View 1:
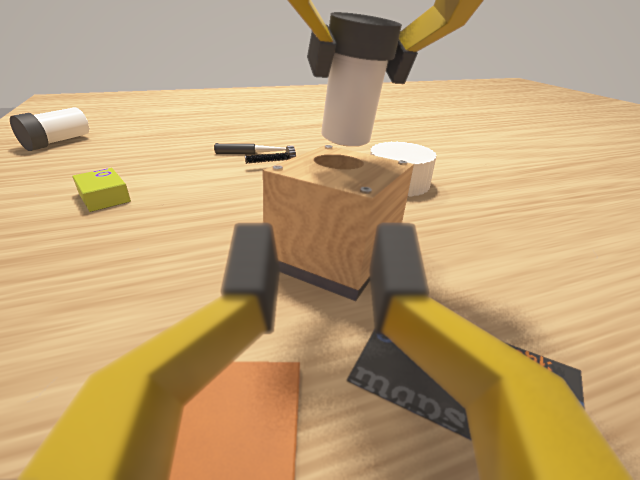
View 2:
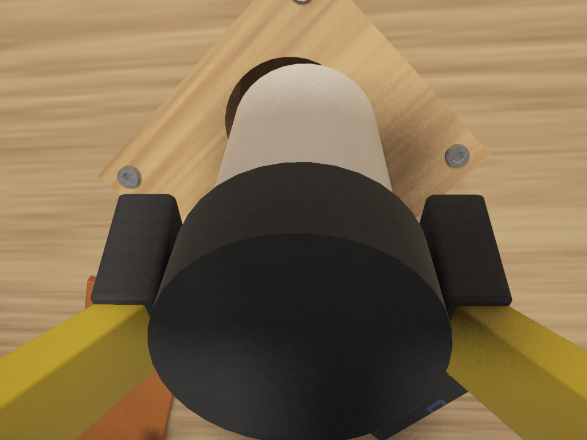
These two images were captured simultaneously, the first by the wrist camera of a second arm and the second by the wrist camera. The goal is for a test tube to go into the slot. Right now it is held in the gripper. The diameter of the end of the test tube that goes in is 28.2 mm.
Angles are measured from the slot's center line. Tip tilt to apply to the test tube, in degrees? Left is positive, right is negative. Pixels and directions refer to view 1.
-4°

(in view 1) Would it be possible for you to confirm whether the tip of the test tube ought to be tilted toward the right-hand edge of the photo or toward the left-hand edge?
It ought to be tilted toward the right-hand edge.

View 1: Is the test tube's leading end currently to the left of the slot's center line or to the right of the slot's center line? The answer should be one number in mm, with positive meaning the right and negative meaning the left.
2

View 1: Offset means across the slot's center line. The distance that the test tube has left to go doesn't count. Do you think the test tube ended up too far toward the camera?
No

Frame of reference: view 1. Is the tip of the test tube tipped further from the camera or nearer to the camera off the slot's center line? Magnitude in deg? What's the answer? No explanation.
9° further
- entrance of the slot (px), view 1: (338, 161)
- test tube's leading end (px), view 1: (345, 137)
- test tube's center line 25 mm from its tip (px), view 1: (353, 91)
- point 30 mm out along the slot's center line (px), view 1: (344, 106)
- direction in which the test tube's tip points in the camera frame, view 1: [-0.12, 0.78, 0.61]
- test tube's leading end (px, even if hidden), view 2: (304, 131)
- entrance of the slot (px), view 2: (290, 124)
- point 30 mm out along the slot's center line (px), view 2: (283, 169)
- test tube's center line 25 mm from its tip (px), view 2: (302, 198)
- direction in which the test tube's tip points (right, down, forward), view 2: [0.03, -0.57, 0.82]
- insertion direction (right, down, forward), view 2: [0.04, -0.42, 0.91]
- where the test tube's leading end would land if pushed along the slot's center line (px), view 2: (305, 115)
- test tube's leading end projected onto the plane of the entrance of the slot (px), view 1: (343, 160)
